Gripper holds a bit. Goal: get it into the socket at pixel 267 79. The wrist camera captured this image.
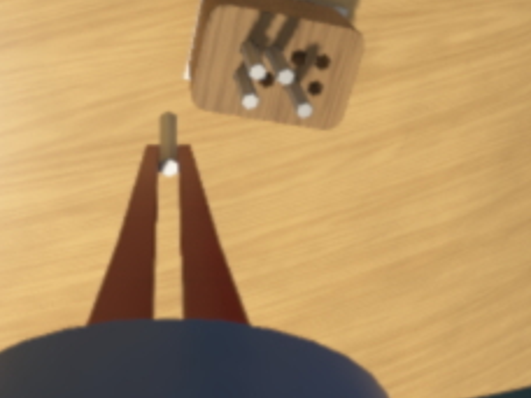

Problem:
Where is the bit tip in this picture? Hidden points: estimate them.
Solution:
(168, 118)
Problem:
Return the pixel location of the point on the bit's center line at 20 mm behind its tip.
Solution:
(168, 146)
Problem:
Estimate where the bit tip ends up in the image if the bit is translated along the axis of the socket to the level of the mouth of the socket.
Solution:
(168, 81)
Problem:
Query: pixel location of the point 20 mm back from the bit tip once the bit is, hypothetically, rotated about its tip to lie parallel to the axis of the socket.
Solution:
(168, 146)
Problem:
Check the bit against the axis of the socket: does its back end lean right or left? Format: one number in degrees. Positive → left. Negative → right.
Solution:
0
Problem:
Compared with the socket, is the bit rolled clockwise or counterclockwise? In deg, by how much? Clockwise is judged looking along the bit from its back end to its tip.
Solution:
Hard to tell from this view: probably between 11° clockwise and 25° counterclockwise. A closer look or another angle would help.
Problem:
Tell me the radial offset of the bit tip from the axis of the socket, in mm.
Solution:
38.9
